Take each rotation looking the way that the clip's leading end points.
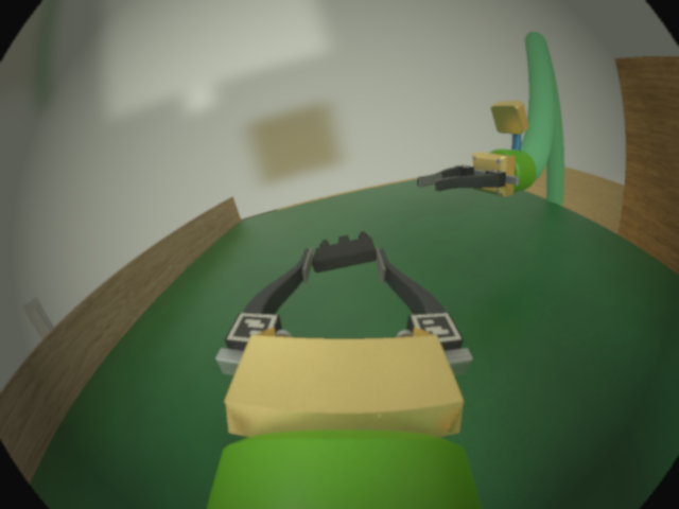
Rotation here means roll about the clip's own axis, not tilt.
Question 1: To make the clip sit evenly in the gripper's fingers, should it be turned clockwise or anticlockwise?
Clockwise
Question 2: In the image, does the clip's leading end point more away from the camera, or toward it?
Away
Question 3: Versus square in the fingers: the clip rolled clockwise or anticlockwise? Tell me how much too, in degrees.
13 degrees anticlockwise
